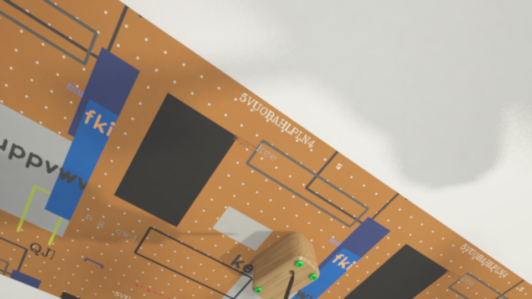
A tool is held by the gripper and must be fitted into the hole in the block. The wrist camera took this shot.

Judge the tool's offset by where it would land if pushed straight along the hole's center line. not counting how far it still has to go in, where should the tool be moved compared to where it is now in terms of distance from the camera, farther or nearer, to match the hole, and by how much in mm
farther, 9.9 mm
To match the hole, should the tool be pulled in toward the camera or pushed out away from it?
Pushed out
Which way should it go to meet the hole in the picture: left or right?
Left
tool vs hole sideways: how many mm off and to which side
1.8 mm, right
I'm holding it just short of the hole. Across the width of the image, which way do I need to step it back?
To the left.
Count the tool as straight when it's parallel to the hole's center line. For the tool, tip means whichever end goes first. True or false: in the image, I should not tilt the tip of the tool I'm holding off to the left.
False
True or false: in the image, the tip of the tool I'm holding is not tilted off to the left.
True
